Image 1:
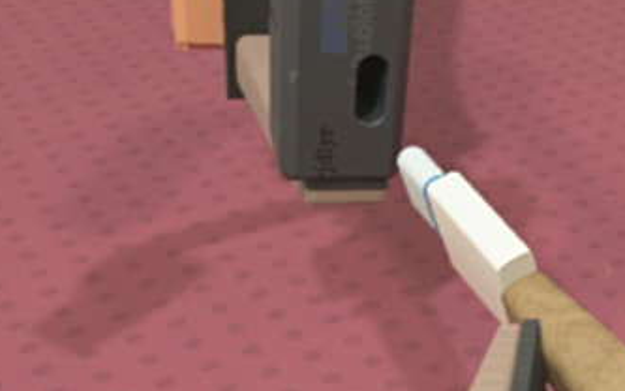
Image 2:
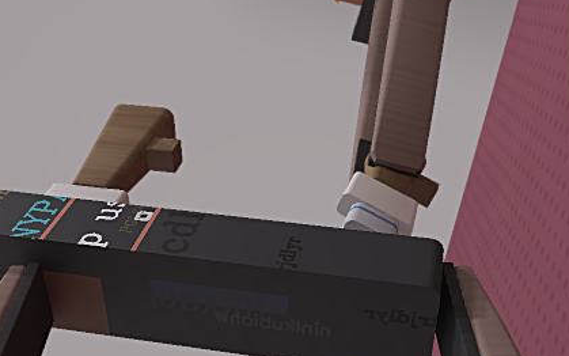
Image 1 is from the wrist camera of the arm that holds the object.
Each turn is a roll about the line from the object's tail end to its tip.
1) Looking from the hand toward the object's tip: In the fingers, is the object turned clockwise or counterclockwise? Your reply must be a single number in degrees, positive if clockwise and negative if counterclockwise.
-4
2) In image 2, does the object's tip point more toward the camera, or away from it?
toward
